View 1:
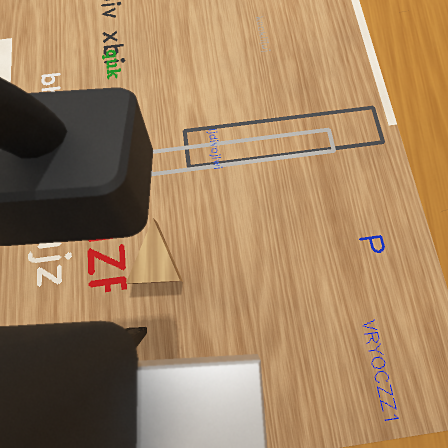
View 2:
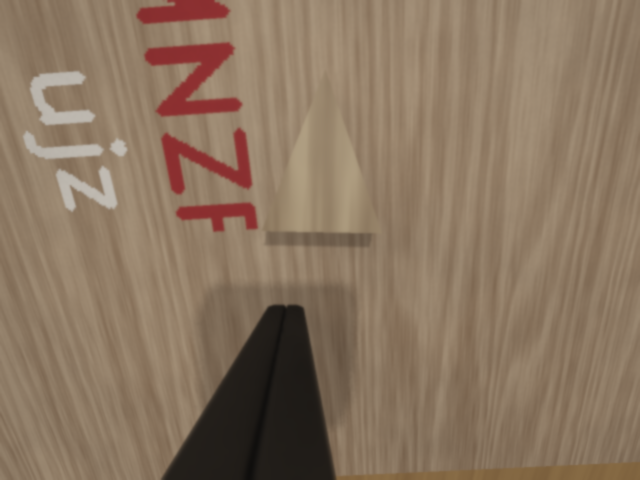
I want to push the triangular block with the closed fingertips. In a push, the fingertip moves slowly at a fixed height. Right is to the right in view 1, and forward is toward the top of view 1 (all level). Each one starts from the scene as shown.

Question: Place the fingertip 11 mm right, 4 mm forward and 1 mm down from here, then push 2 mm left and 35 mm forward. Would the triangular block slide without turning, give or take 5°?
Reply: Yes

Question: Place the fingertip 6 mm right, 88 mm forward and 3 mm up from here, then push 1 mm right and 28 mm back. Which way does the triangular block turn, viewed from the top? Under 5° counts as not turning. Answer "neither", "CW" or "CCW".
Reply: neither

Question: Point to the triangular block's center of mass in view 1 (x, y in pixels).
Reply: (155, 261)

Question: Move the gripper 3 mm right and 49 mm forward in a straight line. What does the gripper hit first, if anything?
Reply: The triangular block

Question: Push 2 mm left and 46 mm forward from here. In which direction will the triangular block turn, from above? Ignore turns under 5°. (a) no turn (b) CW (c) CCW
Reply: b

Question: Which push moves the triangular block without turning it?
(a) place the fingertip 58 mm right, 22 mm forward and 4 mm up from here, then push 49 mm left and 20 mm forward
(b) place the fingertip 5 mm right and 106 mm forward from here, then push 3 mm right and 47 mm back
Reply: (b)

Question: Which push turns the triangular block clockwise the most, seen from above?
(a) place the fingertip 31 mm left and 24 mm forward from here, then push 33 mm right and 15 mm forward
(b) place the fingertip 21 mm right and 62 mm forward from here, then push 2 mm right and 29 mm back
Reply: (b)

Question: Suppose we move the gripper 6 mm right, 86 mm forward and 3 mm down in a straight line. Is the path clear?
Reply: No

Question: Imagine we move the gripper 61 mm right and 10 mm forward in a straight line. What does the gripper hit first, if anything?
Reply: Nothing
